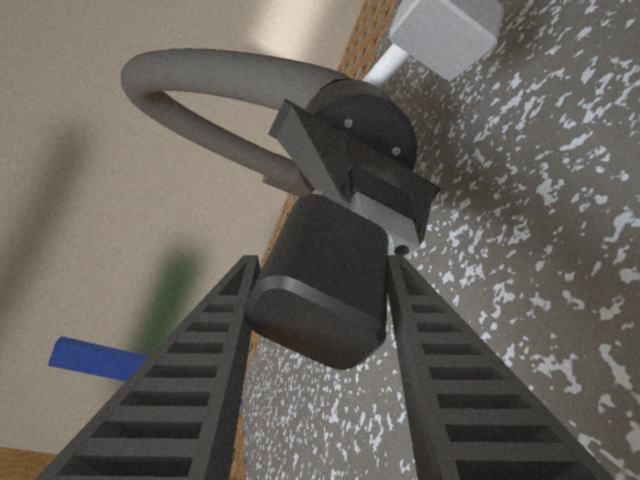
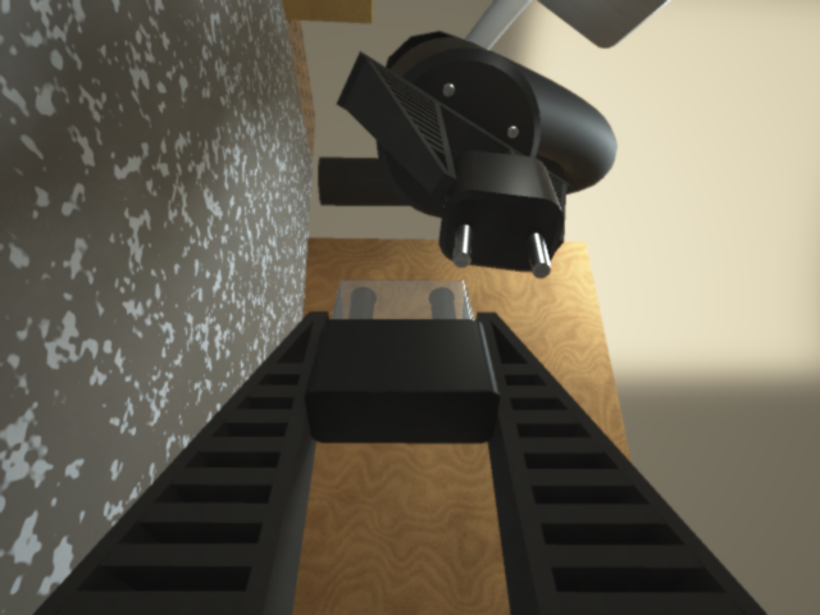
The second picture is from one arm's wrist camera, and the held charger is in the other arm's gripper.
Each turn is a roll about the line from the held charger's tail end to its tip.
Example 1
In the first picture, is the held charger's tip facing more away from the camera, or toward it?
away

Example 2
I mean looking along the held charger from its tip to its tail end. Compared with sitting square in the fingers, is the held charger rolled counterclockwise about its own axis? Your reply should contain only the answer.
yes
